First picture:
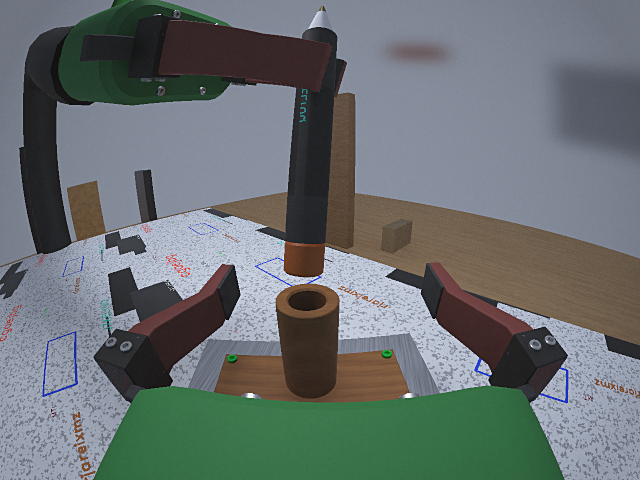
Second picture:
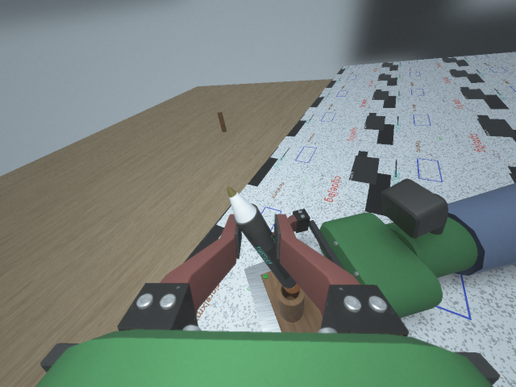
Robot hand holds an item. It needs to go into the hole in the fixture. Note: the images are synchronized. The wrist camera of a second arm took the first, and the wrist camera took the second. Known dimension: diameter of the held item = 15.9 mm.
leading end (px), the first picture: (303,273)
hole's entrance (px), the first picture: (307,298)
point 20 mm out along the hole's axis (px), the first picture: (305,255)
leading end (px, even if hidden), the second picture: (292,284)
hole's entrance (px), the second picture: (290,290)
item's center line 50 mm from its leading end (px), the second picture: (275,258)
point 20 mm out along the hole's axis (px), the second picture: (289,281)
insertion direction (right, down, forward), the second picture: [0.16, 0.73, 0.66]
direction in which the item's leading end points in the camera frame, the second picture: [0.40, 0.69, 0.61]
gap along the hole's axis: 13.5 mm
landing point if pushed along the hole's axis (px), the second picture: (292,290)
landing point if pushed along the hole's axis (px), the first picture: (304,301)
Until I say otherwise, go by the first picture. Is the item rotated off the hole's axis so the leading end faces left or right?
left
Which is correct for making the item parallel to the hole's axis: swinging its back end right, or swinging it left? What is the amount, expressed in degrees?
left, 5.0°
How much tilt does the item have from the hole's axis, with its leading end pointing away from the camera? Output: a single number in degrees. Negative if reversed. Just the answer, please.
-13.6
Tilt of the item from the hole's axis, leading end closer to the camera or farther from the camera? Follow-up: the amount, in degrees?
closer, 13.6°
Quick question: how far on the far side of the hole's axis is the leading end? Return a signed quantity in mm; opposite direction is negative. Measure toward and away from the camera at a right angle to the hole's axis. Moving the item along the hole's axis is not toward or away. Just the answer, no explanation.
-2.1
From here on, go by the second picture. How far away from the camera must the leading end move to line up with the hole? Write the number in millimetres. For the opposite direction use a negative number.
0.2
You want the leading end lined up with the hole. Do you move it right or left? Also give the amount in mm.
left, 2.4 mm
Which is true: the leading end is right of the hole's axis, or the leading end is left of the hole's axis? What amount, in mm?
right, 2.4 mm
